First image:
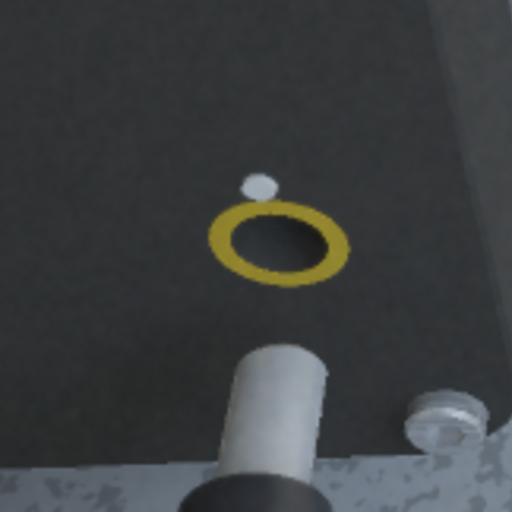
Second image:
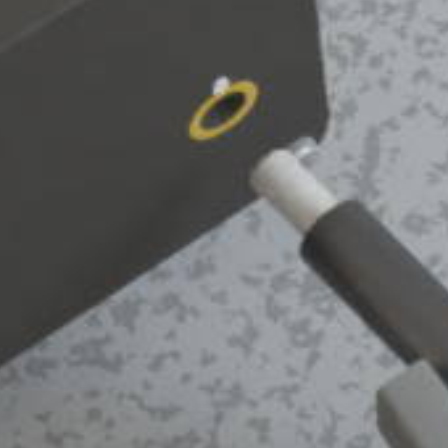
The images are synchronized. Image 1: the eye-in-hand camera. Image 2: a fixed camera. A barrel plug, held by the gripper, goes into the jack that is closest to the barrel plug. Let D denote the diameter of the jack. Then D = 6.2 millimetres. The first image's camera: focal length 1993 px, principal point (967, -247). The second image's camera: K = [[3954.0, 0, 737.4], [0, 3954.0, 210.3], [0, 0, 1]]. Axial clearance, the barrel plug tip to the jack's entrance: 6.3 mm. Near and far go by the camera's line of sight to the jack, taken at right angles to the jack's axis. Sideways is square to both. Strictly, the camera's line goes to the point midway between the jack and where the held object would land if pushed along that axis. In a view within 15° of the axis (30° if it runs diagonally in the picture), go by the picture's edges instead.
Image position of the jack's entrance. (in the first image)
(279, 243)

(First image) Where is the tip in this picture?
(283, 362)

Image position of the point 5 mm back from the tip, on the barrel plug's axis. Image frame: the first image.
(271, 430)

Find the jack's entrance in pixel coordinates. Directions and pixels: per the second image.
(223, 110)

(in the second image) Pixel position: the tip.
(265, 164)

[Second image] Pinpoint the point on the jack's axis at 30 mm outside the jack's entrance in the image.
(385, 311)

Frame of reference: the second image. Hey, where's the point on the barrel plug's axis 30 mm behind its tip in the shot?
(445, 346)

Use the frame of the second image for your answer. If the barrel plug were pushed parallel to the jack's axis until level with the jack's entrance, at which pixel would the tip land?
(232, 122)

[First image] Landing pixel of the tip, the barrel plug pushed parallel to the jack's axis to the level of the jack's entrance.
(304, 279)

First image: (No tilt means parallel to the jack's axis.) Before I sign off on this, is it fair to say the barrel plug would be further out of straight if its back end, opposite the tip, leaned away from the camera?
No

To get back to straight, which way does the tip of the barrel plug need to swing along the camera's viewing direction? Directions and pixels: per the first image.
Toward the camera

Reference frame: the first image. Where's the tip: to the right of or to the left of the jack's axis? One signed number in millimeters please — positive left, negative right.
-2.1

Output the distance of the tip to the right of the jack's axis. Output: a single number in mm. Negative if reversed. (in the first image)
2.1

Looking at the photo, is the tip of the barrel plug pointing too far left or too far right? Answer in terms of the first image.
It's pointing too far left.

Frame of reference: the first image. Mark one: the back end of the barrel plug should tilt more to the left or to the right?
left

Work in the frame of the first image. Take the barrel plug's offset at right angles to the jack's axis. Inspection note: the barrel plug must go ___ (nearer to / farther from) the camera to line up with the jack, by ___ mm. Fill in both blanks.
Nearer to, 3.3 mm

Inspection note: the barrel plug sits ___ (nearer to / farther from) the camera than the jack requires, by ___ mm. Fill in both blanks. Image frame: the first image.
Farther from, 3.3 mm

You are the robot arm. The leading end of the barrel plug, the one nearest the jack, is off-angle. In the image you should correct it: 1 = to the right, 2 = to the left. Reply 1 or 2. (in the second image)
1

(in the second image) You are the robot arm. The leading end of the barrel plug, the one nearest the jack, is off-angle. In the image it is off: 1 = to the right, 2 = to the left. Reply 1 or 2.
2
